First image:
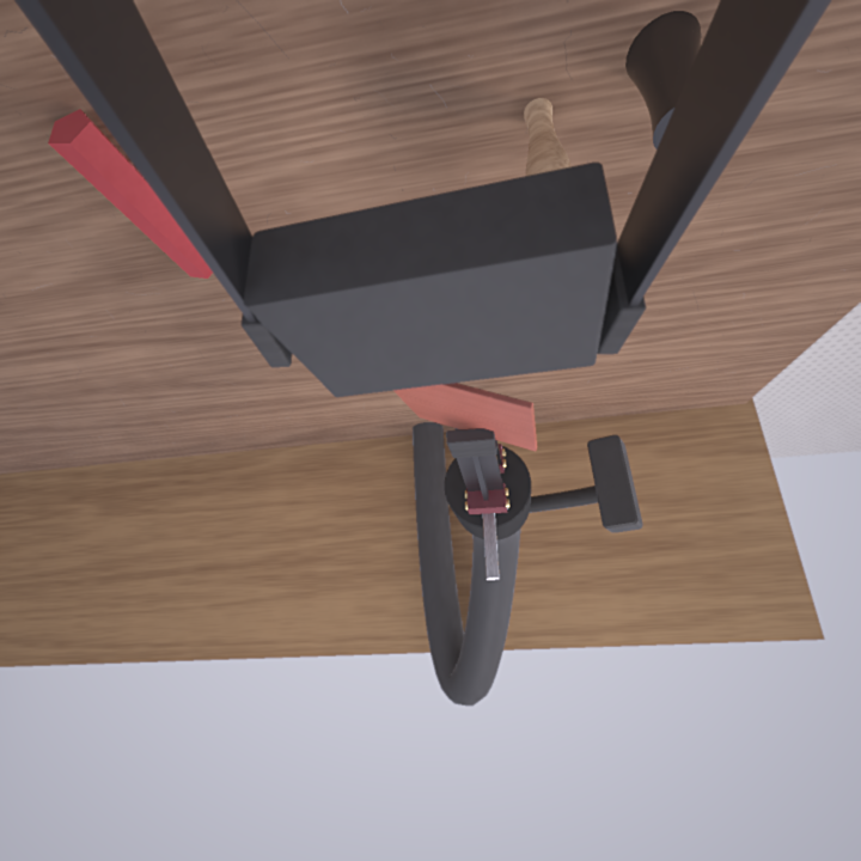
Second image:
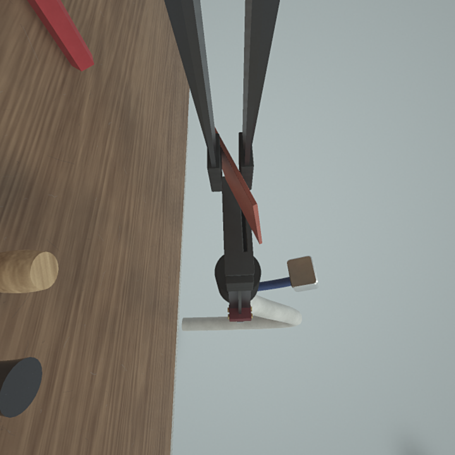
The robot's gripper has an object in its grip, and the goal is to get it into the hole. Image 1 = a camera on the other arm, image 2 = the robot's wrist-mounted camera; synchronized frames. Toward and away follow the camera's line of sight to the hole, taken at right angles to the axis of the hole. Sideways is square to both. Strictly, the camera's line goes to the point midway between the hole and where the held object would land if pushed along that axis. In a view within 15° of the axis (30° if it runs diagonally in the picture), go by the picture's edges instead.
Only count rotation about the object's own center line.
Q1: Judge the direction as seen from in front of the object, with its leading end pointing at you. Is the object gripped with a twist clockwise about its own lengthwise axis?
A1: Yes
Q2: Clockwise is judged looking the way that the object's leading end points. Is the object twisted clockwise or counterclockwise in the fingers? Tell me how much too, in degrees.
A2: 22.4° counterclockwise
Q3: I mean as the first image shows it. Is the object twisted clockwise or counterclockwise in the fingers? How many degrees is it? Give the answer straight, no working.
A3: 22.4° clockwise
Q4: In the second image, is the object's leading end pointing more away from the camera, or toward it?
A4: Away
